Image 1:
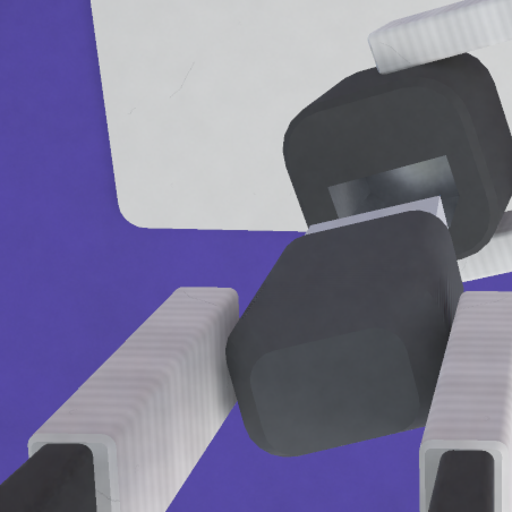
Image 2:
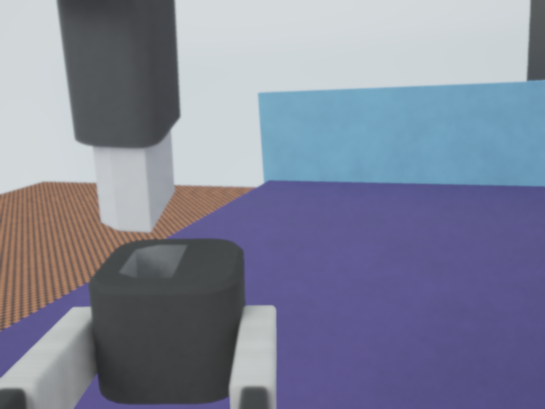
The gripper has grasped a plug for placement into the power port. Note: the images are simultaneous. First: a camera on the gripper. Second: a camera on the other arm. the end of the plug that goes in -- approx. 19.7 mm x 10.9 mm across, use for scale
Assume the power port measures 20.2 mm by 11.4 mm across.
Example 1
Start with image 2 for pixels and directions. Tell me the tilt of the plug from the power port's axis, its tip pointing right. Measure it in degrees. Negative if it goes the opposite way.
0

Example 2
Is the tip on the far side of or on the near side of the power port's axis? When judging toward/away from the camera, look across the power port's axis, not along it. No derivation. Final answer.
far side
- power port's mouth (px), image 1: [397, 204]
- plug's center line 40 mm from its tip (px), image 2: [120, 10]
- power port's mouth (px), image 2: [153, 260]
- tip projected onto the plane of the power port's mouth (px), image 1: [402, 219]

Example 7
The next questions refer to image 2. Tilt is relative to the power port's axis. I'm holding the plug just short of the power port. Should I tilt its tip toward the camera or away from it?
Toward the camera.
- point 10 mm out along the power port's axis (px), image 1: [381, 225]
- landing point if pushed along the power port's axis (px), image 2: [142, 260]

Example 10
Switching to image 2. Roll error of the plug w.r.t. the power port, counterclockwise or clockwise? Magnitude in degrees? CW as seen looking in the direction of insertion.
clockwise, 4 degrees

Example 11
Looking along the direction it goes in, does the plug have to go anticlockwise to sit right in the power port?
Yes
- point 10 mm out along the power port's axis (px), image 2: [150, 215]
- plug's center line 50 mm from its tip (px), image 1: [342, 371]
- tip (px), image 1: [384, 244]
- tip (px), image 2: [138, 209]
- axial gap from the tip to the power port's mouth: 11 mm

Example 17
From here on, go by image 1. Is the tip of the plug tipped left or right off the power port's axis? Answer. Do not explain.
left

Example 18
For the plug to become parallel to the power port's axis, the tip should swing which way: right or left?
right
